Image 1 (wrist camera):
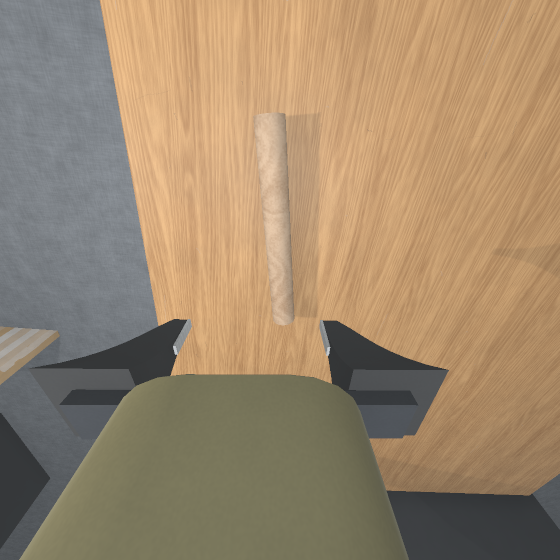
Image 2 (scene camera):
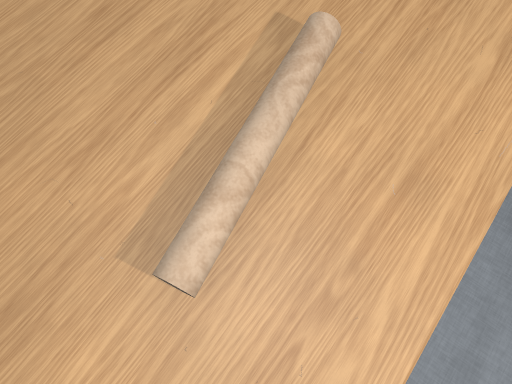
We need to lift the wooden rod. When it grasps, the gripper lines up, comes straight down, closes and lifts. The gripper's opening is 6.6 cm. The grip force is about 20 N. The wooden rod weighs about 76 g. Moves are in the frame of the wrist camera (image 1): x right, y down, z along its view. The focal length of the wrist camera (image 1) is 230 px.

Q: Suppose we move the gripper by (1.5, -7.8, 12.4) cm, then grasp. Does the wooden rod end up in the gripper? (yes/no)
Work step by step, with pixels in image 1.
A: Open fingertips: (251, 227) and (313, 227)
Their height above the table: 1.1 cm
Way in: clear.
The fingers overlap it by 1.6 cm from their tips.
Width at the pads: 2.7 cm
Once gripped, the pads press on it head-on.
Weight: about 76 g
Center of mass: (277, 237), 1.1 cm horizontally from the middle of where it's gripped
The pads can hold that.
Answer: yes

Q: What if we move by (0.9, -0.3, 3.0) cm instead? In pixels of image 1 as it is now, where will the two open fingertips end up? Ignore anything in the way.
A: (224, 309) and (326, 310)

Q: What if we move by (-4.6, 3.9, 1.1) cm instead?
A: (117, 387) and (235, 387)

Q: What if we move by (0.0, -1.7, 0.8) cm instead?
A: (196, 289) and (317, 290)

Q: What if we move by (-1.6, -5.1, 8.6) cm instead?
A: (211, 246) and (285, 247)

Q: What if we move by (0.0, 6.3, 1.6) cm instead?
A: (201, 426) and (315, 426)

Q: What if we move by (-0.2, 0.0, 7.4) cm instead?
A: (223, 306) and (301, 306)

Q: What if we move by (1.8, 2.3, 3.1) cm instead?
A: (237, 349) and (339, 349)

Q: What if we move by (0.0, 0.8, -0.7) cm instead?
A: (185, 341) and (322, 342)
